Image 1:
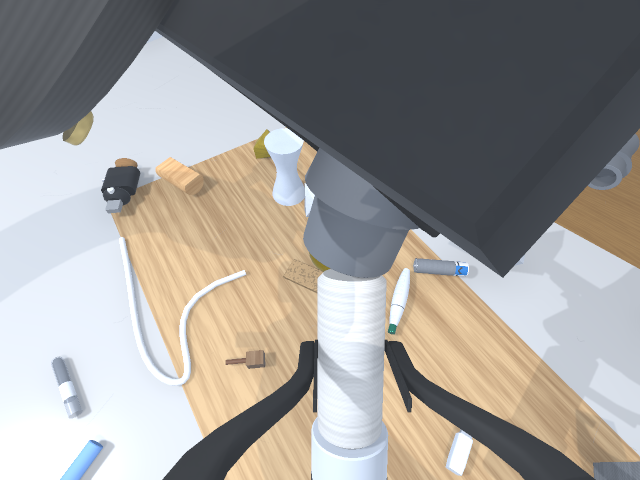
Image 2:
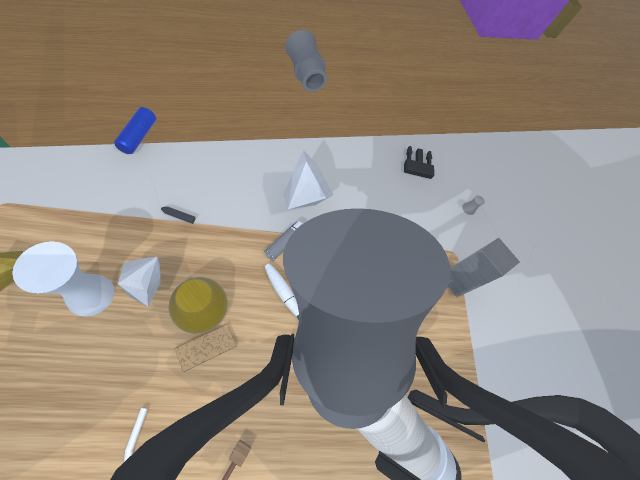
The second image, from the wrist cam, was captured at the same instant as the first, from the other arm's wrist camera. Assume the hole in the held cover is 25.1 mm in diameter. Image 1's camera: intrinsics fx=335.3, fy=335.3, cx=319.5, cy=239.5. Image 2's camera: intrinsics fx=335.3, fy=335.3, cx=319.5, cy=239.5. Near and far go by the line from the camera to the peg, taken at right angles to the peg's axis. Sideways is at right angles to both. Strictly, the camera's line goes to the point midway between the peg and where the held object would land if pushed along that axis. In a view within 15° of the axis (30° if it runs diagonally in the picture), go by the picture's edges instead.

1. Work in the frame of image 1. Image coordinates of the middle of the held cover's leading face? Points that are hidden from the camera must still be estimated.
(348, 247)
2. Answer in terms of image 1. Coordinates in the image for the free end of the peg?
(351, 273)
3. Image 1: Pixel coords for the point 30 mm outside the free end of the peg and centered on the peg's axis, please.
(353, 188)
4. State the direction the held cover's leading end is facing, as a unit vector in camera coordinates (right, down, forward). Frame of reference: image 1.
[-0.26, 0.82, 0.52]
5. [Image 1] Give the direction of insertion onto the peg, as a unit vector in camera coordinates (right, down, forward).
[0.00, 0.99, 0.15]
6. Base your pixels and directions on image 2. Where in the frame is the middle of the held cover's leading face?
(349, 383)
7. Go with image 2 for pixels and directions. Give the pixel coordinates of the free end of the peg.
(370, 397)
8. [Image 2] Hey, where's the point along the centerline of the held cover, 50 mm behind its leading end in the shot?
(359, 302)
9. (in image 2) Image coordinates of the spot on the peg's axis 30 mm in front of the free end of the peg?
(338, 358)
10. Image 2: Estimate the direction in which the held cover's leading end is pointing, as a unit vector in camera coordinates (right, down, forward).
[0.00, 0.77, 0.64]
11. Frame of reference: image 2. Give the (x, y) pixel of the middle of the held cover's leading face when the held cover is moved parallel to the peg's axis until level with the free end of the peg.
(357, 393)
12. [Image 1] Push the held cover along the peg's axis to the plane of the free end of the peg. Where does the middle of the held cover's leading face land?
(347, 269)
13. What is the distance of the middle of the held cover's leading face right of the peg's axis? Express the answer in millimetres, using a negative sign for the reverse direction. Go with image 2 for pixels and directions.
-2.7
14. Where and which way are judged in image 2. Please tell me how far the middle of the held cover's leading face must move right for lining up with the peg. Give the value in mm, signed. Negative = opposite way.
+2.7
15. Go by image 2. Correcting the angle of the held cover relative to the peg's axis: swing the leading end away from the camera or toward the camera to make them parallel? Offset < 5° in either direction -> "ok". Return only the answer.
Toward
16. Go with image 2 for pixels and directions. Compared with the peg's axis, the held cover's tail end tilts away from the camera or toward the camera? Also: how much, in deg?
Toward, 18.0°
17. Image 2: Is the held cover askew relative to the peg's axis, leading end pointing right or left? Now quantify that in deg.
Left, 21.4°
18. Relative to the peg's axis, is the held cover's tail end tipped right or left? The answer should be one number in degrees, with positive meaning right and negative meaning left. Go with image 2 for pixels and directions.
+21.4
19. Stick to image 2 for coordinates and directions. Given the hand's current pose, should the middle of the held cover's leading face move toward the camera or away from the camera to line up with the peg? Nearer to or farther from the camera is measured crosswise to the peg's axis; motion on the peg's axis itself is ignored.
Toward
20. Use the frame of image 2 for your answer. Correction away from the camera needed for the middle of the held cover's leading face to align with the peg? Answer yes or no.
No
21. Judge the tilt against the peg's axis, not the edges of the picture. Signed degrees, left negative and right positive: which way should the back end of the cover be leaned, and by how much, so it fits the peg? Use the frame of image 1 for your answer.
-17.1°
